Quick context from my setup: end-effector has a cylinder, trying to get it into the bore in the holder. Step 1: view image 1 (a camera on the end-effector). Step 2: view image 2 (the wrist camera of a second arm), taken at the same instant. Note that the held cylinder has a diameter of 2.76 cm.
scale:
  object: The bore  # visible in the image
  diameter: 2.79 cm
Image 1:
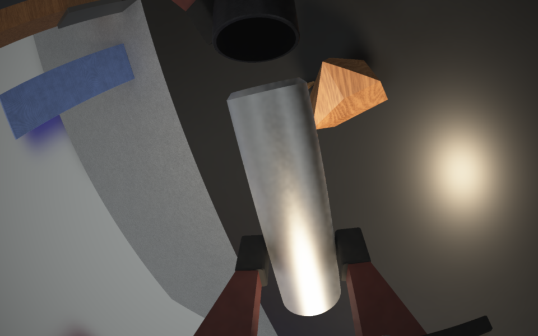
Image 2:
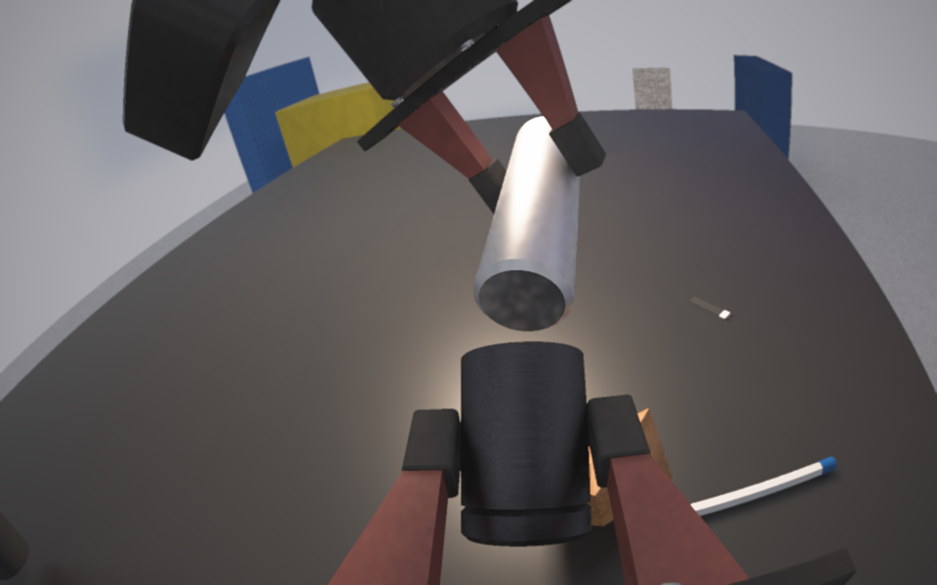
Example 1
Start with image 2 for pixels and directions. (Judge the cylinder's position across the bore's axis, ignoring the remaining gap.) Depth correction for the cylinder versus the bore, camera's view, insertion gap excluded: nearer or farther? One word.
nearer
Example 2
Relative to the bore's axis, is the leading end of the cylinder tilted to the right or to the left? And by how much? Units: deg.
left, 9 degrees
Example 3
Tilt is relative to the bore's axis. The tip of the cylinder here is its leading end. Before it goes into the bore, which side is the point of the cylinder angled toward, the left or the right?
It's angled toward the left.
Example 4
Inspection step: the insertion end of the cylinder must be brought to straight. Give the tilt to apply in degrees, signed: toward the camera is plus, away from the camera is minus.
-24°
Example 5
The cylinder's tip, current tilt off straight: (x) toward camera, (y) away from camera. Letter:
x
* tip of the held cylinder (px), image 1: [265, 84]
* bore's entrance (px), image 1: [256, 42]
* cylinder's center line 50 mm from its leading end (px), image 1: [295, 216]
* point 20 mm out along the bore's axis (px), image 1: [259, 92]
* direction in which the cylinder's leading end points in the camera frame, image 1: [-0.23, -0.93, -0.29]
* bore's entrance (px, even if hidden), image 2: [522, 357]
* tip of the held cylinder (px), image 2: [521, 302]
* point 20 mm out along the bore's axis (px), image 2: [518, 283]
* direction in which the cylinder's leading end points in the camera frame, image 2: [-0.21, 0.70, -0.69]
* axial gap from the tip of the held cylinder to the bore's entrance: 16.0 mm
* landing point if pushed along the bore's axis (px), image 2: [524, 360]
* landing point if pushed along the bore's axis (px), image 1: [262, 45]
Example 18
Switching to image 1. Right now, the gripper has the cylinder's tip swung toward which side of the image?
Left
